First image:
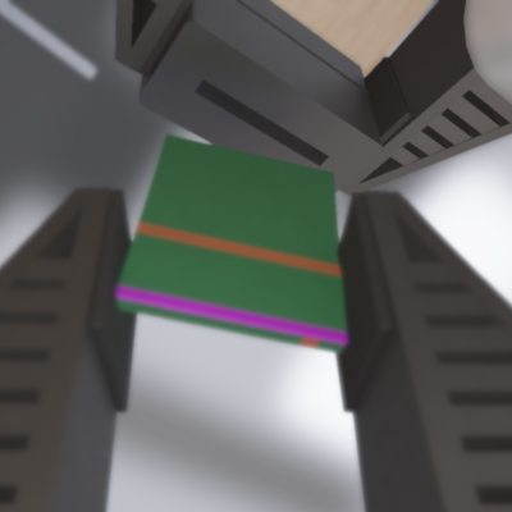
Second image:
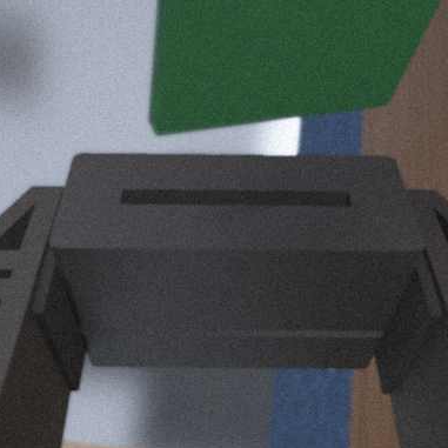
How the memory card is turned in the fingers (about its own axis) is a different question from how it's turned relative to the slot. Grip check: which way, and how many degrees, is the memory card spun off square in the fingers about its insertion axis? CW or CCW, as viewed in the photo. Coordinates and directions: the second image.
CW 10°
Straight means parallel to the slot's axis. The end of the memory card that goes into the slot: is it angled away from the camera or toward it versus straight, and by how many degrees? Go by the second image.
Away from the camera, 3°
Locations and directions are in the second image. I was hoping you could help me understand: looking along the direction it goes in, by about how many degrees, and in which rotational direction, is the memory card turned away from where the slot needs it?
23° counterclockwise
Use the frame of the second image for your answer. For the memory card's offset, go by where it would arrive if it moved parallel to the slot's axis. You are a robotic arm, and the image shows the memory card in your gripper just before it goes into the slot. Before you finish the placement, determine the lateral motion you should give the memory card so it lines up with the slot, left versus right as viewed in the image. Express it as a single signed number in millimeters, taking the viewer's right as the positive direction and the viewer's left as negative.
-3.3 mm
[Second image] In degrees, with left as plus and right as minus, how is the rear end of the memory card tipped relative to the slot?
-9°
